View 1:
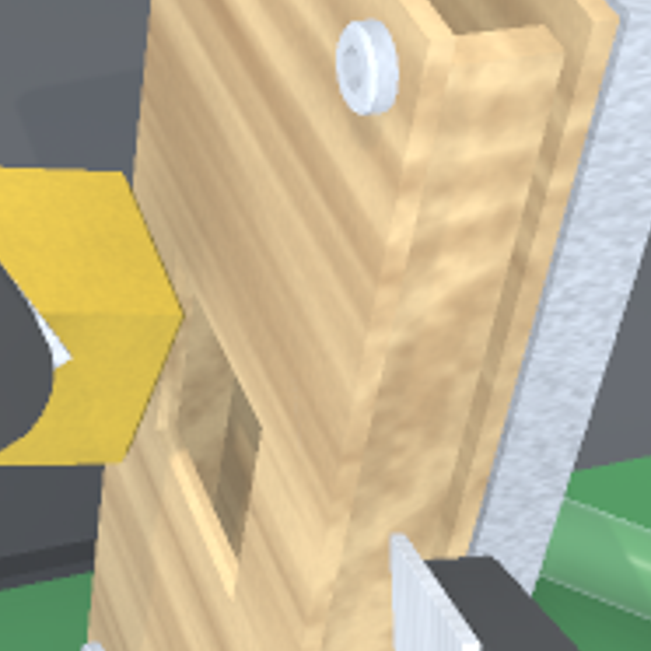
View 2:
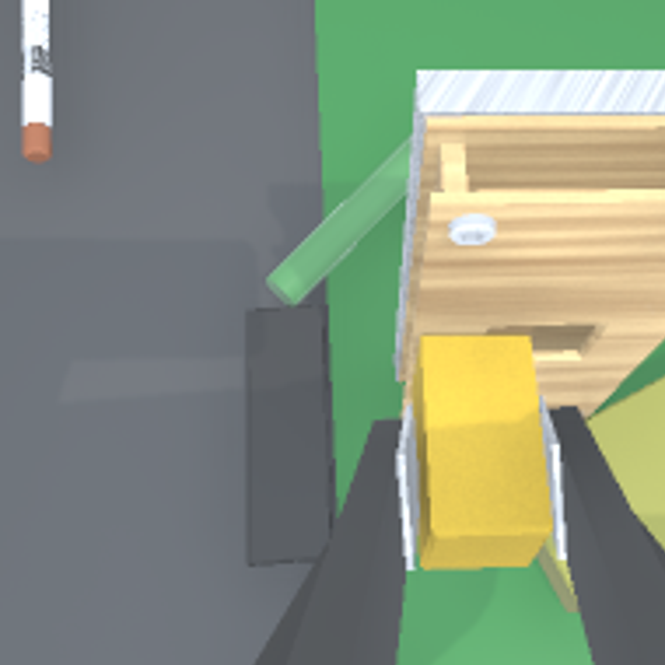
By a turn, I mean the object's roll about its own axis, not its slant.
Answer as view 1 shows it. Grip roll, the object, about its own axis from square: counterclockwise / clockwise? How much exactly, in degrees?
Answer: 10 deg clockwise
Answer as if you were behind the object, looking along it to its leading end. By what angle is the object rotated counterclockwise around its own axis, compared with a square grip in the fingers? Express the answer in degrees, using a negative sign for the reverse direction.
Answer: -10
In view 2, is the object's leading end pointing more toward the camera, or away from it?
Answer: Away
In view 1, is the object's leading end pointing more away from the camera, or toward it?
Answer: Away
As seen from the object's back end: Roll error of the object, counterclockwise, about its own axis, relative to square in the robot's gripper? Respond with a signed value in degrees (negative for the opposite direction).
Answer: -10
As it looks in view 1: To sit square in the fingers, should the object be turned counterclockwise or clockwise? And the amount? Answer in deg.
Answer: 10 deg counterclockwise
